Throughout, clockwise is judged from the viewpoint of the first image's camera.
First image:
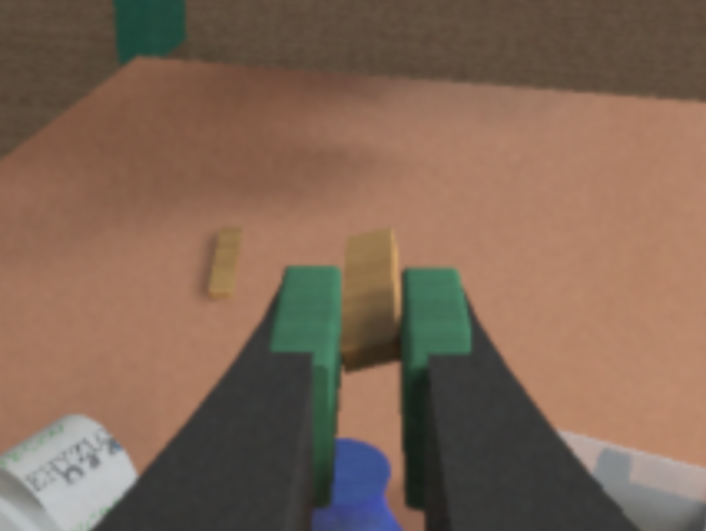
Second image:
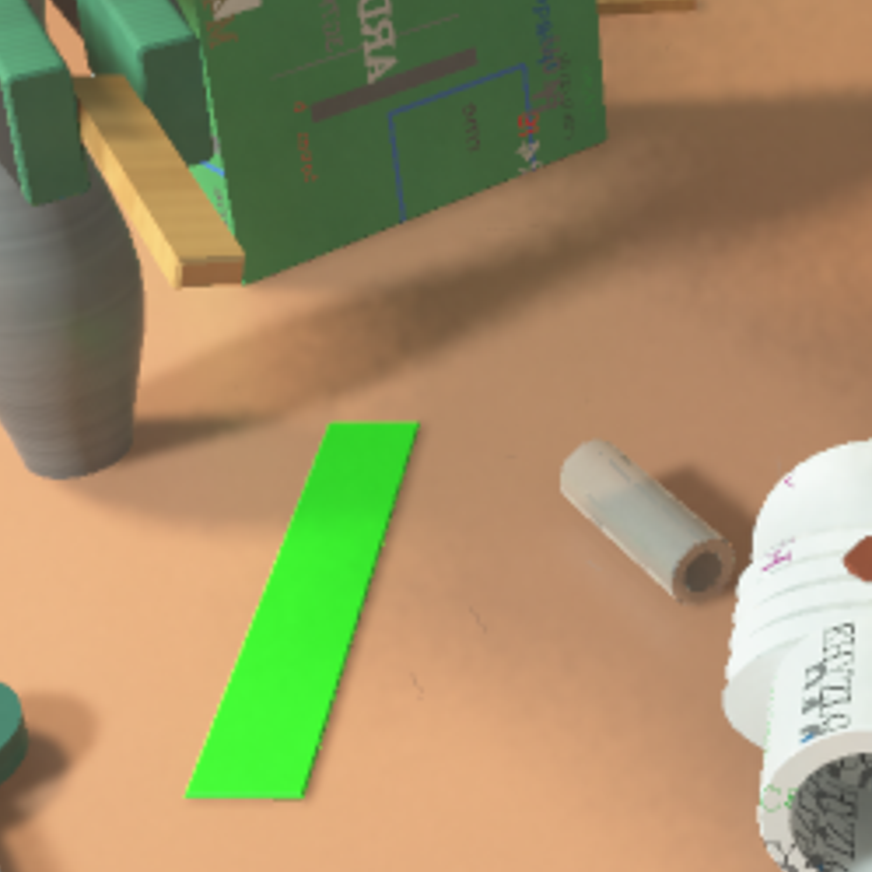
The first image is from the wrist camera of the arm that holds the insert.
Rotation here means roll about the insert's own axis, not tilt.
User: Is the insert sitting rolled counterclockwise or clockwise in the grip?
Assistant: counterclockwise
